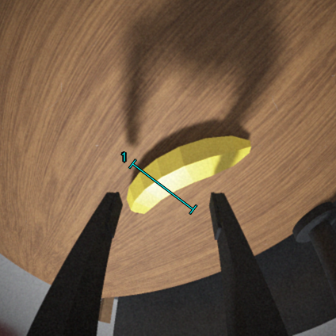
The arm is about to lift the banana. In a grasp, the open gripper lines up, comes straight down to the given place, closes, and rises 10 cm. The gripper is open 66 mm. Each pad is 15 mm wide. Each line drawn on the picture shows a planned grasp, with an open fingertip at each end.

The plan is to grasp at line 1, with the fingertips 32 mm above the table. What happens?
The fingers miss it, and close on air.
